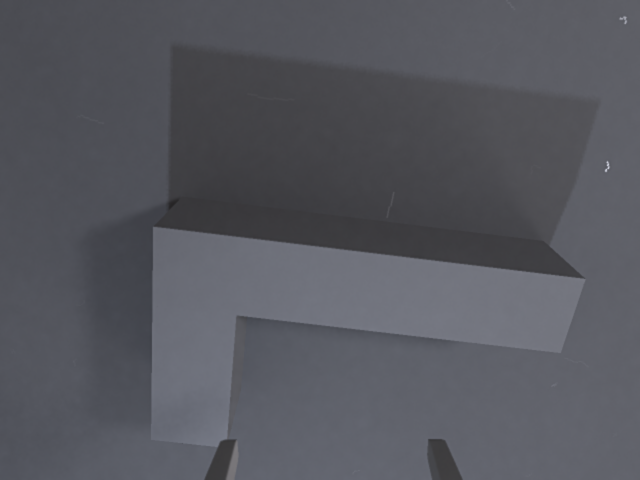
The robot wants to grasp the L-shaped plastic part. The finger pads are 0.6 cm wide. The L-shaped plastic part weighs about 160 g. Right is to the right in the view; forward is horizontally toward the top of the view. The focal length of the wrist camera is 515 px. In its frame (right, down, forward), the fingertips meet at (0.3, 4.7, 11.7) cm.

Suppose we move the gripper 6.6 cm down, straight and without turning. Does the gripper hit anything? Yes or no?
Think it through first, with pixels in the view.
Path of the gripper's tip: (332, 447) to (330, 307)
Height above the table: 9.0 cm to 2.4 cm
After 5.7 cm, a finger hits the L-shaped plastic part at (405, 314).
Answer: Yes
